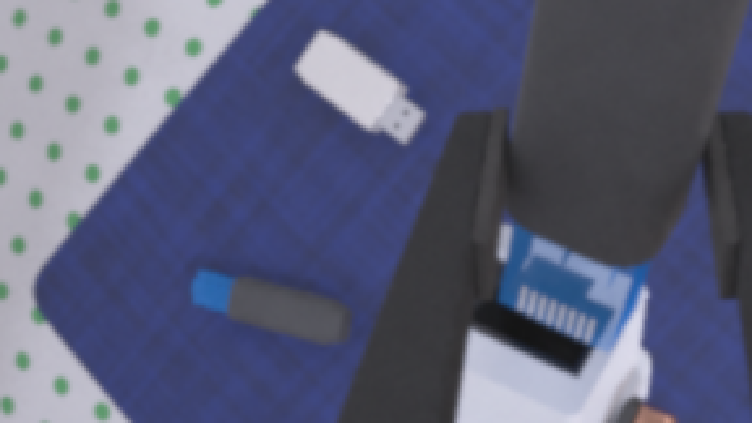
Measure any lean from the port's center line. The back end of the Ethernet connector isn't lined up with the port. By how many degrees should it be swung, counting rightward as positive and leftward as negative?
-8°
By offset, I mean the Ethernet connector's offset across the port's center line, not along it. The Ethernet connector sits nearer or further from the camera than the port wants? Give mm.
Nearer, 0.7 mm.
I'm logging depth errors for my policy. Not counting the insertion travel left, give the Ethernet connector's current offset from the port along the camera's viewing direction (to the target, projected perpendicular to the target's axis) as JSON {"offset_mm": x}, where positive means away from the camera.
{"offset_mm": -0.7}
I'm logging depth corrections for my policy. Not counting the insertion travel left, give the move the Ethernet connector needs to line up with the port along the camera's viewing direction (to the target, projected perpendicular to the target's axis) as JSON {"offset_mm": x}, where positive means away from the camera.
{"offset_mm": 0.7}
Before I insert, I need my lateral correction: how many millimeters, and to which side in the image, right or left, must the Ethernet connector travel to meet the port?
3.1 mm, left
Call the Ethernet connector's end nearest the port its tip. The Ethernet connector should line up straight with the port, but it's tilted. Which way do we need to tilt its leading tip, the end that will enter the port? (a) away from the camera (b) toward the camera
a
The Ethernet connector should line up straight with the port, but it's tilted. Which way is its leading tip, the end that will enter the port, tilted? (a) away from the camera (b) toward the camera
b
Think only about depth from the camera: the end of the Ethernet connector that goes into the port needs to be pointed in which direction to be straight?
Away from the camera
